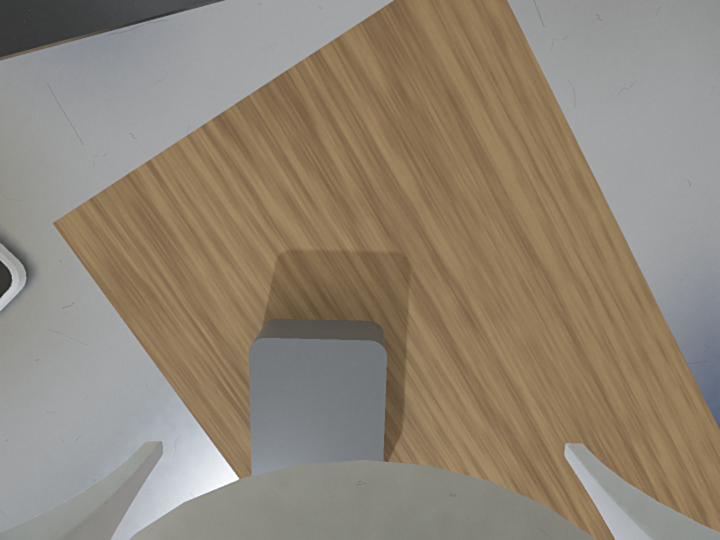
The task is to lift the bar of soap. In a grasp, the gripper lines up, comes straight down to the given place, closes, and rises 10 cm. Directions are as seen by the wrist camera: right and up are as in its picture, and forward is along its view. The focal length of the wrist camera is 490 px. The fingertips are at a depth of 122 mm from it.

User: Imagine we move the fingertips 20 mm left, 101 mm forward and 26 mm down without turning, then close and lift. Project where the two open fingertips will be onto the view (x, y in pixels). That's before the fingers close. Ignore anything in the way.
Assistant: (208, 424) and (428, 425)

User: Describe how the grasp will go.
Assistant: It's held firmly, and lifts cleanly.

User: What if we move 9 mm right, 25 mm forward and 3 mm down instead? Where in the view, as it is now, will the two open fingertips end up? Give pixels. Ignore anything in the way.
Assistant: (225, 426) and (560, 428)

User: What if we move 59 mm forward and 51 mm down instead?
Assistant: (226, 526) and (498, 528)

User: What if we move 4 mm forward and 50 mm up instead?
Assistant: (169, 248) and (557, 249)
